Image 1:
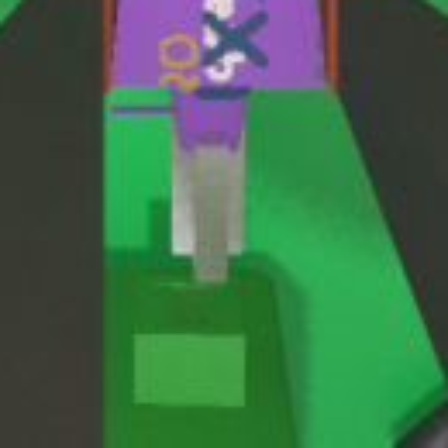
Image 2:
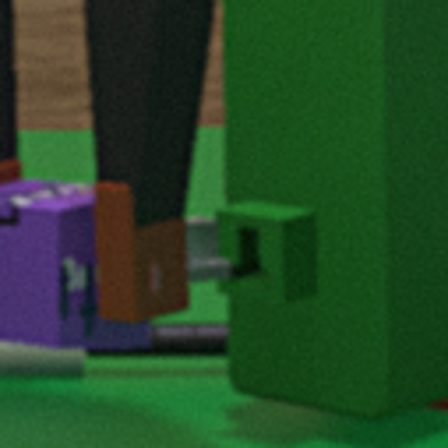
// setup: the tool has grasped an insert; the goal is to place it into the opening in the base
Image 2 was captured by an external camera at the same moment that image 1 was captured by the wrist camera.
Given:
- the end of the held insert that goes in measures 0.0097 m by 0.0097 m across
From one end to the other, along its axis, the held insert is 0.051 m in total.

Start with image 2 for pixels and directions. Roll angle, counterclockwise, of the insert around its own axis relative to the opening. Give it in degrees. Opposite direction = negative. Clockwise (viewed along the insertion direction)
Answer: +3

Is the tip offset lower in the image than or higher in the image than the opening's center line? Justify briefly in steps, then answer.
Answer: Tip at (209, 246), opening at (249, 256)
Gap along the axis ≈ 7.3 mm
Pushed straight in, it lands at (236, 239)
Its miss has a component of 19.7 px up in the image
Scale that way ≈ 5.94 px/mm
Offset = 19.7 / 5.94 = 3.3 mm
Final answer: higher

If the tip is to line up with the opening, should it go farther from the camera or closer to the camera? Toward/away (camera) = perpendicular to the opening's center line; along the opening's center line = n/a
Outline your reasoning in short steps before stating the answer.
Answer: Image 2: tip at (209, 246), opening at (249, 256)
Image 1: tip at (208, 261), opening at (188, 303)
Let g be the gap along the axis, d the offset away from image 2's camera, and s the offset downward in image 2
s ≈ -3.3 mm
In image 2 it looks 6.1 mm out along the axis: 0.66 g + 0.75 d = 6.1
In image 1 it looks 2.8 mm across the axis (right is positive): 0.94 d - 0.33 s = 2.8
Solving: g = 7.2 mm, d = 1.8 mm
Final answer: closer

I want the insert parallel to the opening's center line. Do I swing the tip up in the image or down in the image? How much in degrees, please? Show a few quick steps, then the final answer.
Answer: Tip at (209, 246)
50 mm back along its center line: (5, 272)
If it were straight, that would be at (6, 298)
The difference has a component of 24.8 px up in the image
At about 6.36 px/mm, that's 24.8 / 6.36 = 3.9 mm
Its rear end leans asin(3.9 / 50) = 4° that way, so its tip points down in the image
Final answer: up, 4°
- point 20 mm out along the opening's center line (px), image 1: (188, 158)
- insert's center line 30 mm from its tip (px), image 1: (210, 47)
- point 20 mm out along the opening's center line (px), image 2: (172, 276)
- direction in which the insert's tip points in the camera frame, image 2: [0.69, 0.01, 0.72]
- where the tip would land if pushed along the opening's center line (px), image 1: (208, 315)

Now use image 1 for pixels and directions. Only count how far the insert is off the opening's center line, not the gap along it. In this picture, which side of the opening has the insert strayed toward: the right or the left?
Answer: It has strayed toward the right.

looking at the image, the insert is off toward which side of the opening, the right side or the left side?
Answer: the right side
